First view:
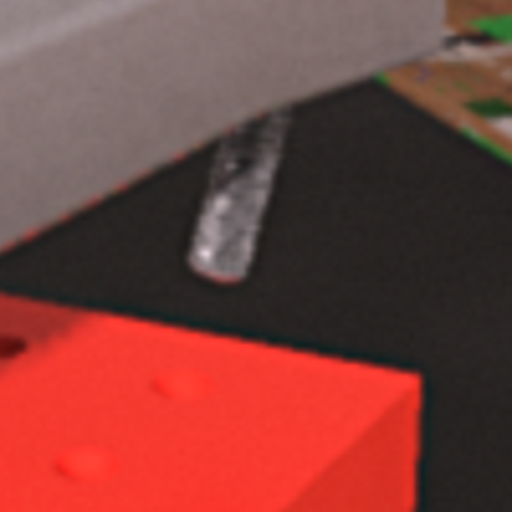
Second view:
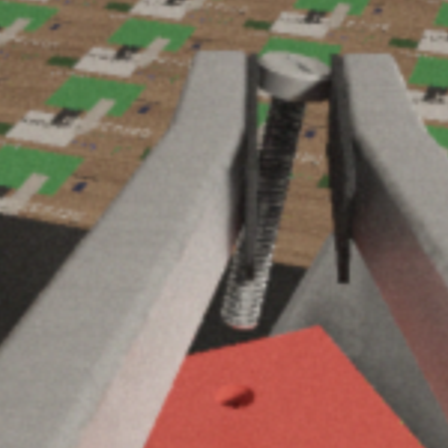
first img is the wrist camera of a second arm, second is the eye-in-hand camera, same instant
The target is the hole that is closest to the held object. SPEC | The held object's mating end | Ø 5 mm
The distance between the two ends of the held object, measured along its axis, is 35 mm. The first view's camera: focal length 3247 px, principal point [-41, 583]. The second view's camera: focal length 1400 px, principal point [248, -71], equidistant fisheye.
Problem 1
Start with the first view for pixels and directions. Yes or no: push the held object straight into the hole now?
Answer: No. Swing the held object's back end 12.9° to the left and 2.8° away from the viewer, pivoting on its tip. Shift the held object 0.28 cm to the left and 0.23 cm toward the viewer. Then push it straight in.
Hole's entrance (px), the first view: [181, 385]
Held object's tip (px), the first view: [217, 267]
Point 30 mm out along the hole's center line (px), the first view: [187, 43]
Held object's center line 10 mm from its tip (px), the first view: [246, 159]
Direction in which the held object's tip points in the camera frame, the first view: [-0.20, 0.84, 0.51]
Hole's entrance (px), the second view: [235, 396]
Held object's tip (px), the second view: [238, 319]
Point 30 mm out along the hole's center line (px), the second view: [240, 199]
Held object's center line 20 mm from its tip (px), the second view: [270, 179]
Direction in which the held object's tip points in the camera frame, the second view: [-0.20, 0.96, 0.18]
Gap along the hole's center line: 0.98 cm
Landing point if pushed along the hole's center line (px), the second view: [237, 379]
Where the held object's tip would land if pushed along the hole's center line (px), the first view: [215, 374]

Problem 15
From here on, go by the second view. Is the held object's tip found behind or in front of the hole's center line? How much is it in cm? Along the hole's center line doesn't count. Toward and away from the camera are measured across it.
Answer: Behind, 0.36 cm

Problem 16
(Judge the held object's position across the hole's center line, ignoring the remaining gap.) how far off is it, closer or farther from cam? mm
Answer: farther, 3.6 mm
